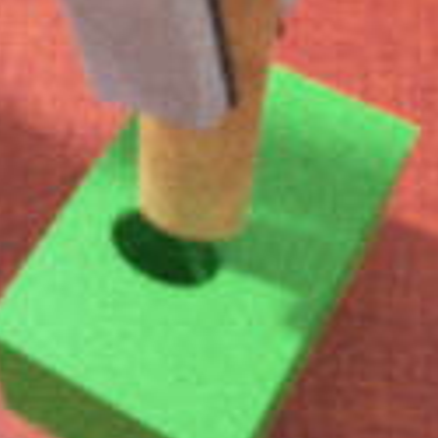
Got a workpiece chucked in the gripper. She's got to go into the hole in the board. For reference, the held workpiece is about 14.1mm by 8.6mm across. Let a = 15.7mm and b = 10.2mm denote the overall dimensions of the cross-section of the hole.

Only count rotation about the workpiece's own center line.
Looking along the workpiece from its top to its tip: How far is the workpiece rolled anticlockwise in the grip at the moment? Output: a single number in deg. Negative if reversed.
+12
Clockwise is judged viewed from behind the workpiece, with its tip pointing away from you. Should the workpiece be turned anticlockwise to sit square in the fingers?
no
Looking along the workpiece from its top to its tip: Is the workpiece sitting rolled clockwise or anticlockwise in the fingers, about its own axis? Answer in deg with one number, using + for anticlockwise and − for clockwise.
+12
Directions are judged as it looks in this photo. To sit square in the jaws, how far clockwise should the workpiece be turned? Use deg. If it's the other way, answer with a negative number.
+12
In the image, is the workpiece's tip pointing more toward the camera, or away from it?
away
